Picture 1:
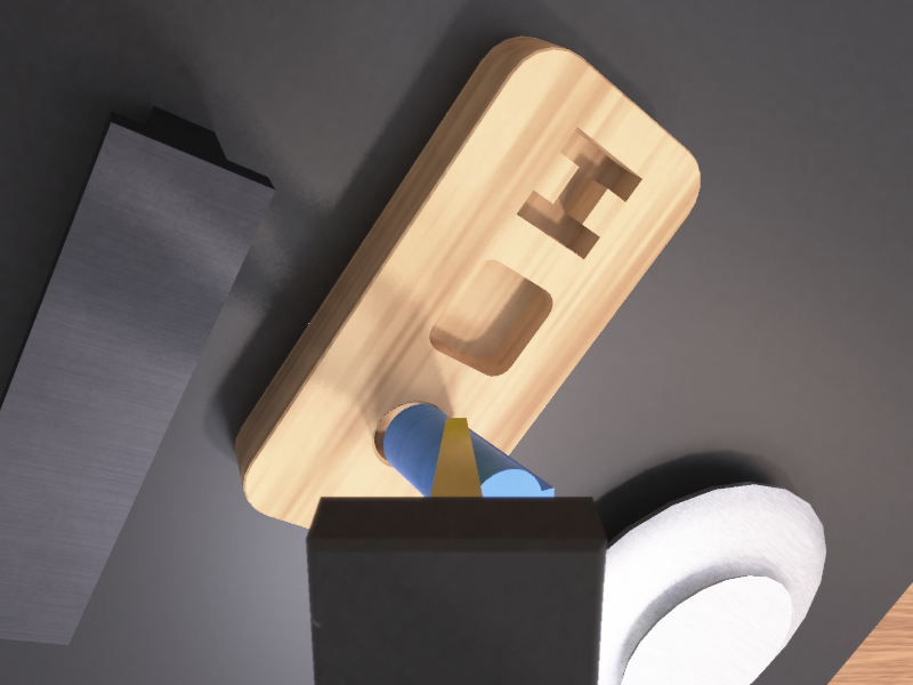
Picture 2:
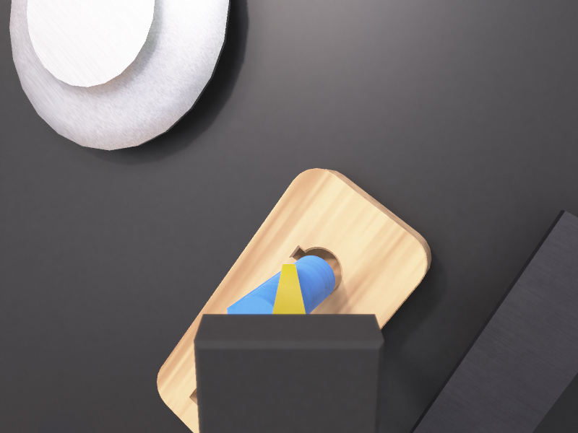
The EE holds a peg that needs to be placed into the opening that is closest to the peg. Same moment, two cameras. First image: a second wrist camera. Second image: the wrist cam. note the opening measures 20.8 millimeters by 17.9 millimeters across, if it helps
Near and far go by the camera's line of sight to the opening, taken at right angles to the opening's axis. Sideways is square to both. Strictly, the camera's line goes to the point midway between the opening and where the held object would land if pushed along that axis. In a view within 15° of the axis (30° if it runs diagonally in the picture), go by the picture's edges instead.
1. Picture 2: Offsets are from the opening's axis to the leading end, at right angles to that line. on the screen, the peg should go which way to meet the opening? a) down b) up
b
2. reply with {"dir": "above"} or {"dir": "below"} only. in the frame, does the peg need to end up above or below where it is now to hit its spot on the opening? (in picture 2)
{"dir": "above"}
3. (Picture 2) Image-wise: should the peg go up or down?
Up
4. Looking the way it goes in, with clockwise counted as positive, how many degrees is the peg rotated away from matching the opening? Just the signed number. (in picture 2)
-32
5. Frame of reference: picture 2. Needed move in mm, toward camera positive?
1 mm
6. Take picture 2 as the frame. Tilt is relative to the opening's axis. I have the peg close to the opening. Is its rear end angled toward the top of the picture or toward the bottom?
Bottom
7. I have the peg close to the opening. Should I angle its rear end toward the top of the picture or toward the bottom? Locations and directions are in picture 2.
Top
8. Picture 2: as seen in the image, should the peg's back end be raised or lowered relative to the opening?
it should be raised.
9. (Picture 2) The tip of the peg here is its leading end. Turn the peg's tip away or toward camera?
away
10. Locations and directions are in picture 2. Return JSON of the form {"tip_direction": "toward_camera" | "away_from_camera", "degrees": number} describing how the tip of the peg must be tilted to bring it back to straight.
{"tip_direction": "away_from_camera", "degrees": 12}
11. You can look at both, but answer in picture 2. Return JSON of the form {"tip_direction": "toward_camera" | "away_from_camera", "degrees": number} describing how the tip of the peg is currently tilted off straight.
{"tip_direction": "toward_camera", "degrees": 12}
